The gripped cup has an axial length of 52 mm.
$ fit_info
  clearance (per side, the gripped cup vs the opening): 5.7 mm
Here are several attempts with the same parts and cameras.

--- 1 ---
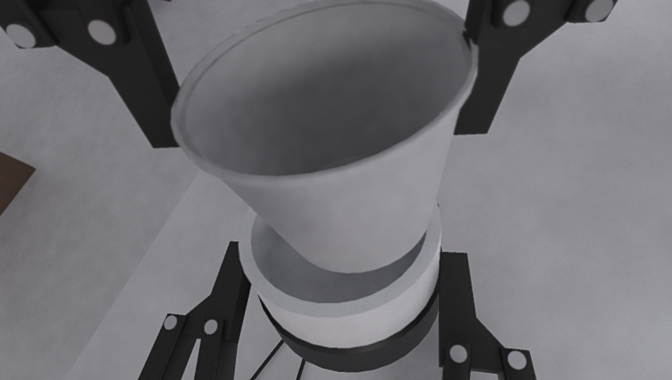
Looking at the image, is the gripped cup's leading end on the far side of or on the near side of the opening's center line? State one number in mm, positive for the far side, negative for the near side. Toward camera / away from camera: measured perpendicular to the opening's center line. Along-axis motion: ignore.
0
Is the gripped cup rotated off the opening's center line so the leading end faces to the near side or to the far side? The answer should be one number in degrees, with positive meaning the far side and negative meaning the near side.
2
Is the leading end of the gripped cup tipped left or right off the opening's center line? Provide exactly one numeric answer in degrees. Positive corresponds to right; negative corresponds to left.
3
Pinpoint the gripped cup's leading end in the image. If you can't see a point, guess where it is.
[356, 207]
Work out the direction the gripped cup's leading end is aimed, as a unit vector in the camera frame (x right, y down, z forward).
[0.21, 0.64, 0.74]

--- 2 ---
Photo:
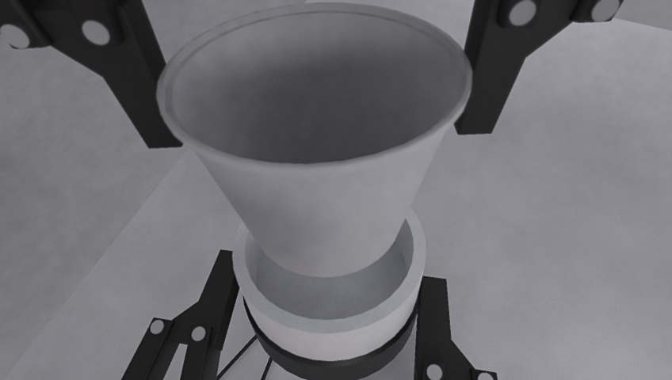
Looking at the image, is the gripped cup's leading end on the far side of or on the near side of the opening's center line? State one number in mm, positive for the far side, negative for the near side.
0
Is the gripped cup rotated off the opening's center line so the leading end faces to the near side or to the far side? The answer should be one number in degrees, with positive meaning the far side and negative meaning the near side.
0
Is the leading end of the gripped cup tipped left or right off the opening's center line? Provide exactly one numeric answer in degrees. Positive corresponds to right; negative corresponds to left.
0
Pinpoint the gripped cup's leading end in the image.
[326, 212]
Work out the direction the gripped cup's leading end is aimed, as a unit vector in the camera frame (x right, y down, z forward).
[0.04, 0.68, 0.73]

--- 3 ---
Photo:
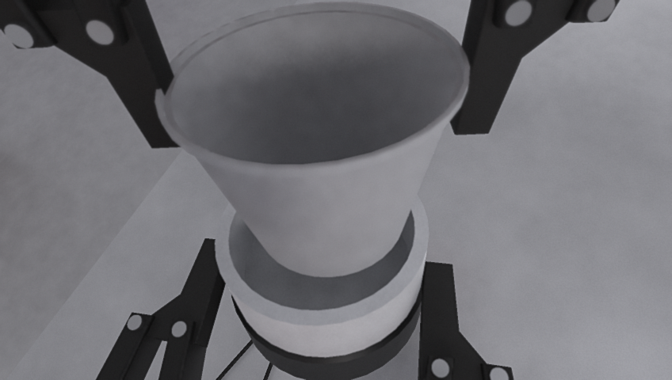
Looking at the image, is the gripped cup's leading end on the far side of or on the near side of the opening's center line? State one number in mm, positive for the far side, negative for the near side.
3
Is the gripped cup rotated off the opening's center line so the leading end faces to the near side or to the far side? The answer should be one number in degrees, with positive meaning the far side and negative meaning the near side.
0
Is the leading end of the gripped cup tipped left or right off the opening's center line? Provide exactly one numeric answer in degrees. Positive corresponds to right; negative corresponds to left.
0
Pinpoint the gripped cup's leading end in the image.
[330, 212]
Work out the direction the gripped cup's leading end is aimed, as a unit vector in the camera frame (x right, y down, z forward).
[0.07, 0.68, 0.73]

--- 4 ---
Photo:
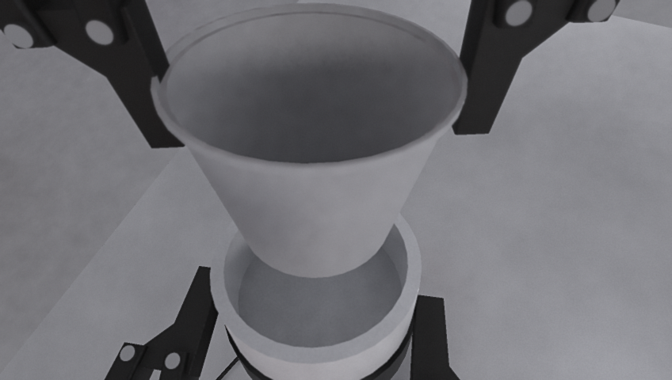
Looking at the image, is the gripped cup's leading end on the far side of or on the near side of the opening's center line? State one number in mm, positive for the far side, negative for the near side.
10
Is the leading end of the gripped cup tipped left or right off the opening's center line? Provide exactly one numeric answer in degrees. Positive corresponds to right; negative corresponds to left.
-3
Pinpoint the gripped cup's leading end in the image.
[316, 213]
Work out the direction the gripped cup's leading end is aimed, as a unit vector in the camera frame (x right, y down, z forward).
[-0.02, 0.69, 0.73]
